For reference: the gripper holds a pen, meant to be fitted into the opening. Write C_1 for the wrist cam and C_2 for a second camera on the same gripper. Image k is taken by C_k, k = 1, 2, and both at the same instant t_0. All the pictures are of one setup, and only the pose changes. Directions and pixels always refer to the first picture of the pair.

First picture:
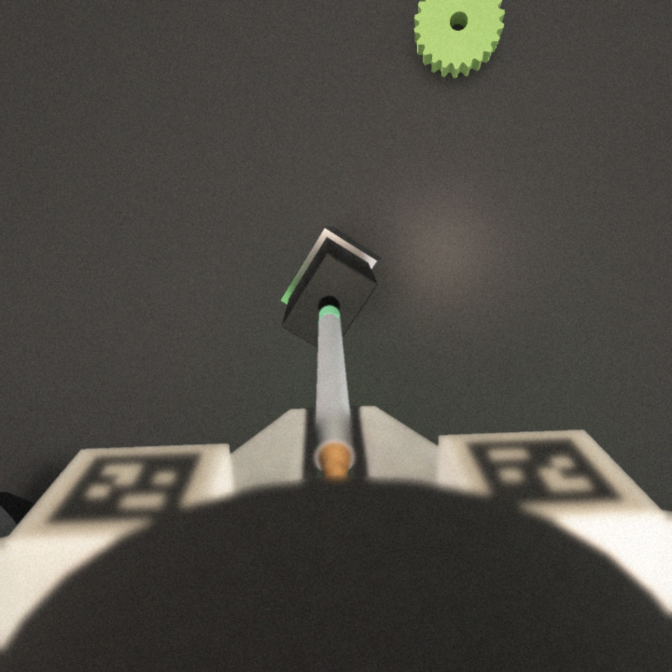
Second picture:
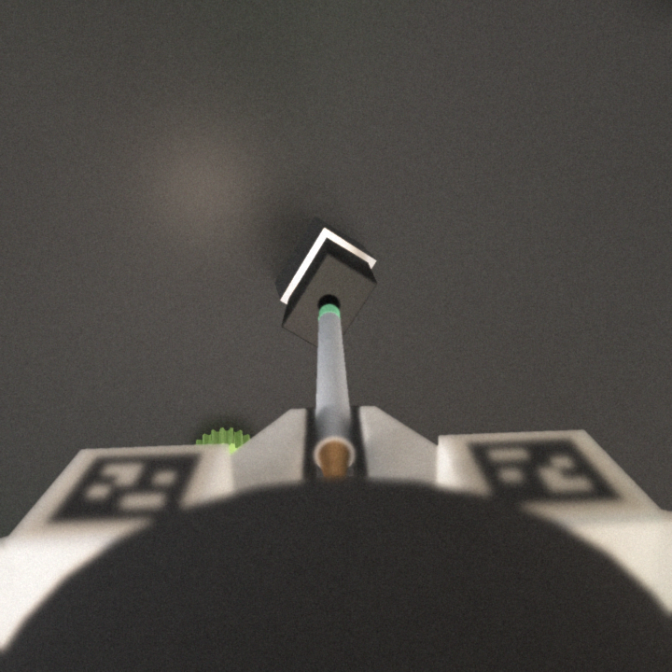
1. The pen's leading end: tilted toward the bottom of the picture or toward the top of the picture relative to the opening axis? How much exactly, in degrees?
0 degrees

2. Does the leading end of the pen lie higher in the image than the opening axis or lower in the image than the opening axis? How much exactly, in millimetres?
0.0 mm

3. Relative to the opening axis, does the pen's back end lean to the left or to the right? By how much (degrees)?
0 degrees

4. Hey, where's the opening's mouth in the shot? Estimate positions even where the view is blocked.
[329, 306]

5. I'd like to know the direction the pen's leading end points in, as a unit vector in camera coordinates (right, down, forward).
[-0.02, -0.30, 0.95]

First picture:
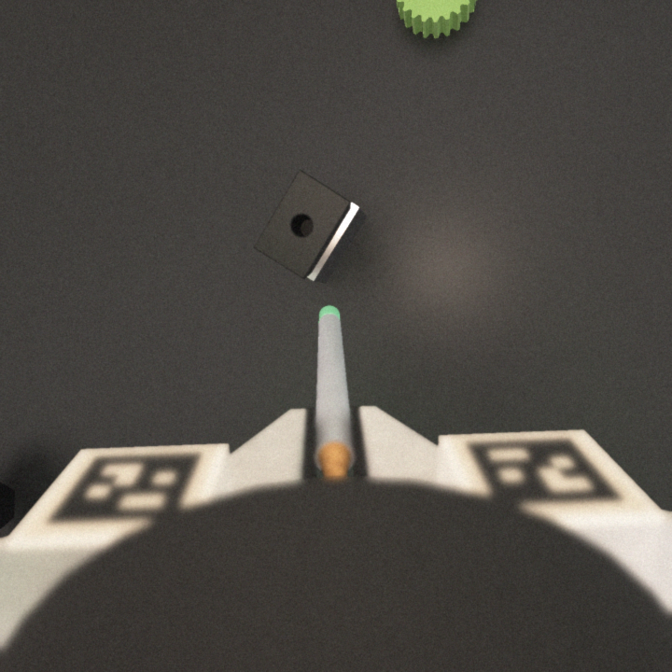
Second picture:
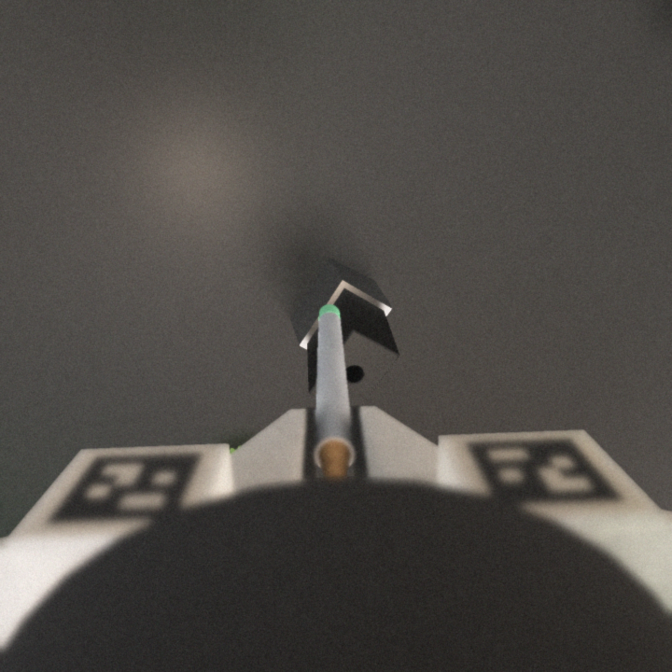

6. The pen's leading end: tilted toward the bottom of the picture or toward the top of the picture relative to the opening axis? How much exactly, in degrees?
up, 8 degrees

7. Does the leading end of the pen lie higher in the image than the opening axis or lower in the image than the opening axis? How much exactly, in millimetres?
lower, 31.7 mm

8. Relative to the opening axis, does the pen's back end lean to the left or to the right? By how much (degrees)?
right, 2 degrees

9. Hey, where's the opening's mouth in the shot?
[301, 225]

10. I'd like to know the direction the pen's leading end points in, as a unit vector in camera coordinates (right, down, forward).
[-0.02, -0.30, 0.95]

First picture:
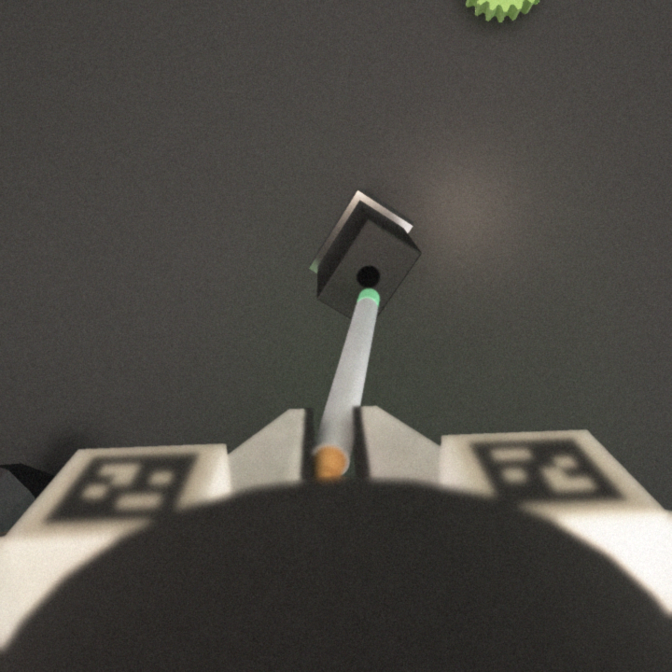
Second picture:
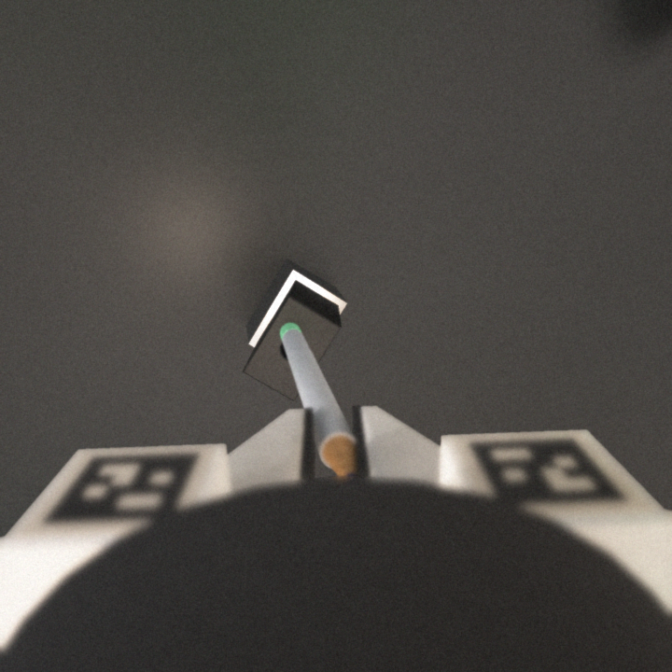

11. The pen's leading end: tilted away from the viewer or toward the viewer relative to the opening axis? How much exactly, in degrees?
away, 2 degrees

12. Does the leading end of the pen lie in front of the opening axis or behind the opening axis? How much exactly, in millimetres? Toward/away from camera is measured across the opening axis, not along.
behind, 6.7 mm

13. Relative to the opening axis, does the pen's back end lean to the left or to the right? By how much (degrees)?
left, 8 degrees

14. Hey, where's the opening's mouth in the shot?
[368, 277]

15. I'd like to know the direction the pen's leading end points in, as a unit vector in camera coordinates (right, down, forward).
[0.13, -0.37, 0.92]

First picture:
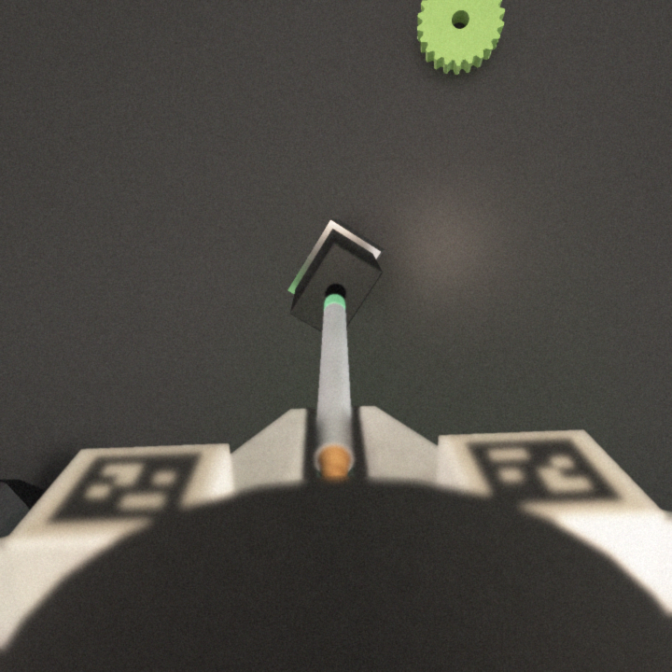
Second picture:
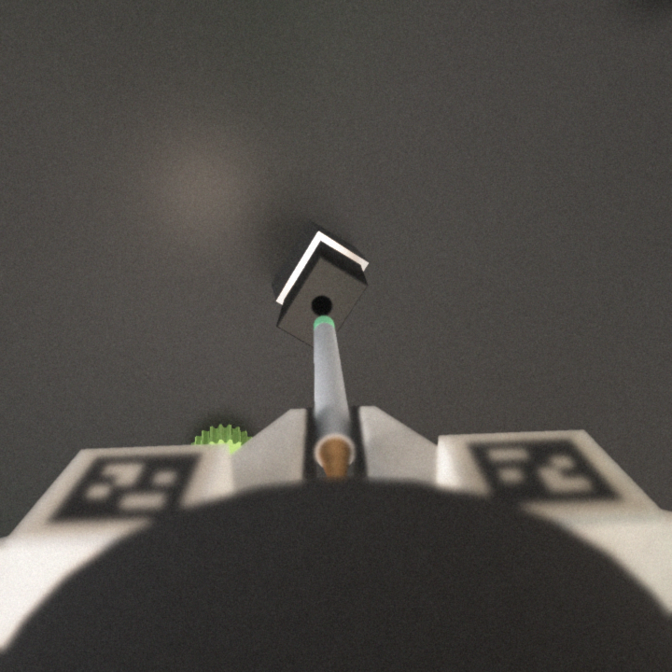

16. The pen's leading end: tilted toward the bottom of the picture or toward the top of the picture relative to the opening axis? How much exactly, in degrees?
up, 3 degrees

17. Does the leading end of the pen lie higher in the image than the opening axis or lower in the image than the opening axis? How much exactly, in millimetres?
higher, 1.6 mm

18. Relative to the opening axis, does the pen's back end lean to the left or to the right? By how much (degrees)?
left, 1 degree

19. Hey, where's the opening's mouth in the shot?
[335, 294]

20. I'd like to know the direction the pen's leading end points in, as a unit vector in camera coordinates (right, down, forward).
[0.00, -0.35, 0.94]
